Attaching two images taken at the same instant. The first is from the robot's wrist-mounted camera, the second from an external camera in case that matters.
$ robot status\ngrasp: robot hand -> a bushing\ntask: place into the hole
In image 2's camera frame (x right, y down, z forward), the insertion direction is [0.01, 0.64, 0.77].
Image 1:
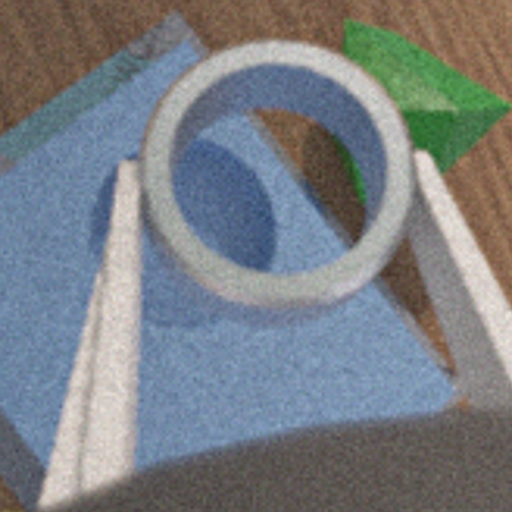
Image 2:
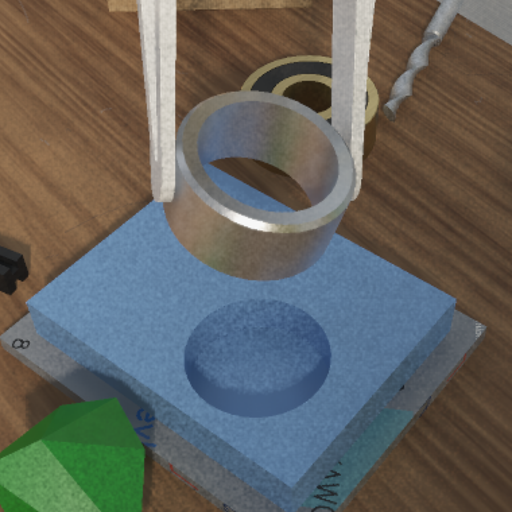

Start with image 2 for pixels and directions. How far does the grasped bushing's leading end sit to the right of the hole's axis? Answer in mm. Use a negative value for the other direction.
0.0
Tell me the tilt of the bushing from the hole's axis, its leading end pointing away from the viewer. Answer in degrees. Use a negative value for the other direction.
7
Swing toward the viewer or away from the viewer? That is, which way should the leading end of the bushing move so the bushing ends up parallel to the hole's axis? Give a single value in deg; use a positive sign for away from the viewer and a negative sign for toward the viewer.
-7
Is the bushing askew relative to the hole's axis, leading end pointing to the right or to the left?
Left
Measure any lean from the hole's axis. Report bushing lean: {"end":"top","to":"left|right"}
{"end":"top","to":"right"}
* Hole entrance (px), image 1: (185, 231)
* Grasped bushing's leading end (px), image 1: (269, 200)
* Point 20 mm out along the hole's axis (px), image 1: (212, 222)
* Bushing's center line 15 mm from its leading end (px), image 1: (277, 169)
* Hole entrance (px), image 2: (257, 355)
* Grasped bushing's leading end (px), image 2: (249, 208)
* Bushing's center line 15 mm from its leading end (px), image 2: (266, 161)
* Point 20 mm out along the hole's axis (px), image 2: (254, 304)
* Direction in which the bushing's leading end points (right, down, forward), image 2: [-0.26, 0.54, 0.80]
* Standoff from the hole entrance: 51.9 mm
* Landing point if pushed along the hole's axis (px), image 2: (257, 356)
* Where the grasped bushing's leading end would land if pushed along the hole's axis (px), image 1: (185, 230)
